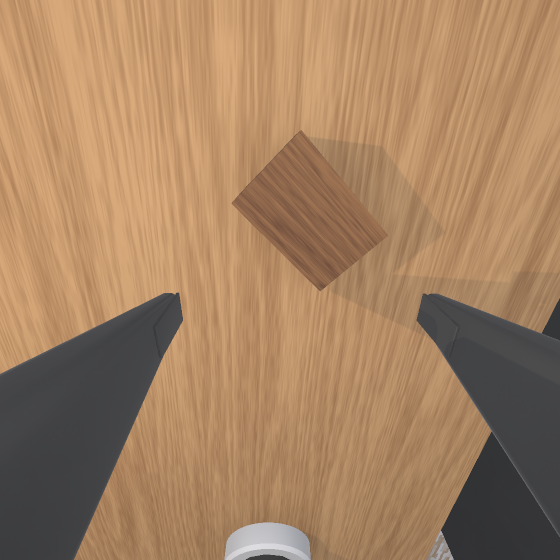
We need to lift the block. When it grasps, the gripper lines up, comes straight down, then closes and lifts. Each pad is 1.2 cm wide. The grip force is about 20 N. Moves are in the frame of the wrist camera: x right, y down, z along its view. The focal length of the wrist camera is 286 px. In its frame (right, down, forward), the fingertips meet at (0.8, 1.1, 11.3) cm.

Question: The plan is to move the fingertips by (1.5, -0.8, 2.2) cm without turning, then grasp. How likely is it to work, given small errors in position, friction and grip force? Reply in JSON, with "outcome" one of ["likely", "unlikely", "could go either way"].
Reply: {"outcome": "unlikely"}

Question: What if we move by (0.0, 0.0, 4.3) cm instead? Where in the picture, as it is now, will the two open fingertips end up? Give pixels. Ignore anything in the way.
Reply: (208, 298) and (381, 299)

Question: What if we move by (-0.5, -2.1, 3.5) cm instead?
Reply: (194, 258) and (376, 259)

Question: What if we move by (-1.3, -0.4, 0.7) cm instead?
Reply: (156, 296) and (381, 296)

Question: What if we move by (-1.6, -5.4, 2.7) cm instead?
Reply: (168, 190) and (361, 191)

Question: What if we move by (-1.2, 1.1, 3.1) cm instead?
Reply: (179, 323) and (366, 323)

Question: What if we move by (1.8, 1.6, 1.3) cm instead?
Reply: (231, 339) and (444, 339)
